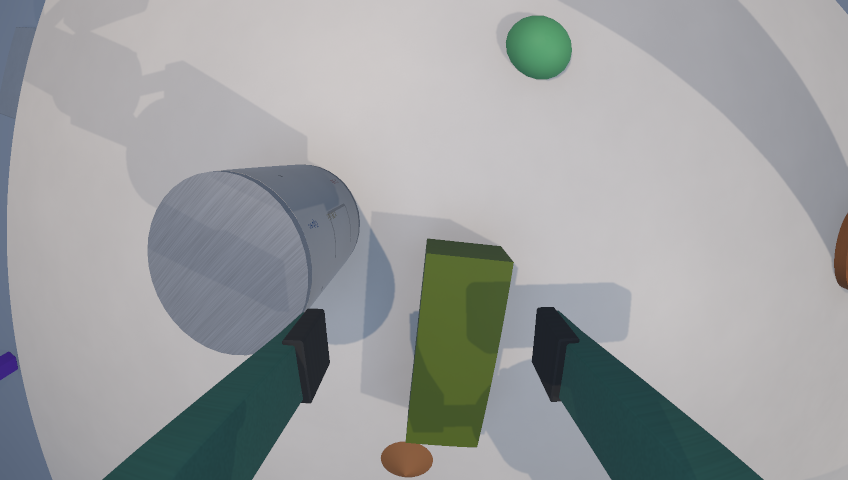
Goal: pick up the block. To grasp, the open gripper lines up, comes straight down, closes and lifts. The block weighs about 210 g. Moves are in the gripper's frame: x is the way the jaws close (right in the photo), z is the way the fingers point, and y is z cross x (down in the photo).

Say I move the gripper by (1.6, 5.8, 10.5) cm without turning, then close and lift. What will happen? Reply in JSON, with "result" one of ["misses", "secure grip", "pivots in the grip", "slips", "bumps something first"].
{"result": "secure grip"}

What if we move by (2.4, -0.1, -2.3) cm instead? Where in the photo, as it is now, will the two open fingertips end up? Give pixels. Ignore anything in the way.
(397, 373) and (632, 360)

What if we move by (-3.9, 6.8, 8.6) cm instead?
(310, 375) and (419, 378)

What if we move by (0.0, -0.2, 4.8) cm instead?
(354, 285) and (506, 284)

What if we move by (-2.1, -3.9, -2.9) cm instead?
(202, 233) and (483, 230)

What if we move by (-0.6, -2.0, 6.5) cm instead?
(345, 236) and (487, 235)

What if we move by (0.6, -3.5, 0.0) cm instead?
(337, 226) and (559, 224)

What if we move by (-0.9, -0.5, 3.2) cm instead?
(323, 288) and (491, 288)

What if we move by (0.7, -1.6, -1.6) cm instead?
(332, 308) and (575, 304)
